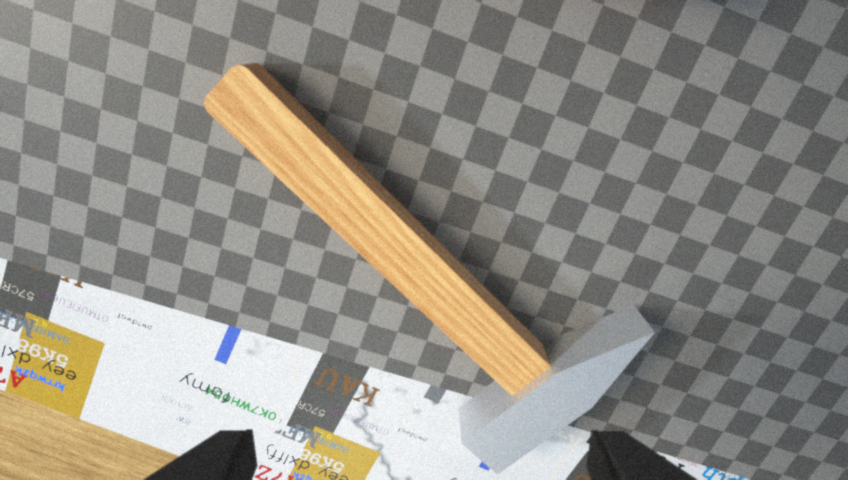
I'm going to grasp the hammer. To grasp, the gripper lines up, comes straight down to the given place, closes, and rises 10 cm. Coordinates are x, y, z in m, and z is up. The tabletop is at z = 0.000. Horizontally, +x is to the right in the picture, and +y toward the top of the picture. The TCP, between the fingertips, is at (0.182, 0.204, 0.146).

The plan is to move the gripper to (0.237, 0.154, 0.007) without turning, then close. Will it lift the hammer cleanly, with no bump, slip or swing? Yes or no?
No
